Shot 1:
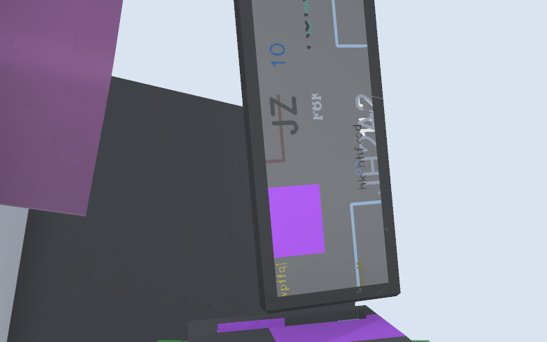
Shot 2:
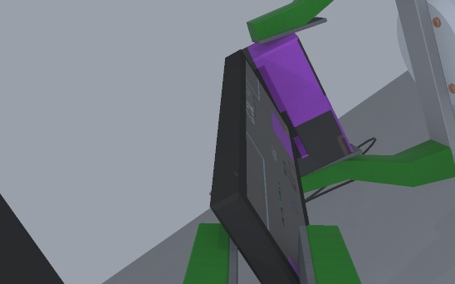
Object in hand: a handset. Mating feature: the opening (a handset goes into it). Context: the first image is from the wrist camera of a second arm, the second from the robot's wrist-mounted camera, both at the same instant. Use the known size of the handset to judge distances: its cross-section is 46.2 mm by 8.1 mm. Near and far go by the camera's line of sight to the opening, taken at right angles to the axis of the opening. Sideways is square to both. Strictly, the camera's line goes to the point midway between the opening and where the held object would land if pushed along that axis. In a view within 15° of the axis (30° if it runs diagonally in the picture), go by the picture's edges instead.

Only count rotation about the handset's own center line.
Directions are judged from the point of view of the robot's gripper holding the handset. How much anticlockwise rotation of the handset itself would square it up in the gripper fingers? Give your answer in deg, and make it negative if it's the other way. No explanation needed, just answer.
-30
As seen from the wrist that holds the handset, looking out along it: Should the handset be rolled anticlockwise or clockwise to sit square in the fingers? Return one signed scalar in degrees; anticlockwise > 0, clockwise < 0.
-30
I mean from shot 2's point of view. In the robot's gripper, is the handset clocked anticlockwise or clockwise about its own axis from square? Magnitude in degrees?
Anticlockwise, 30°
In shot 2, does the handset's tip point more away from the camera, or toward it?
Away
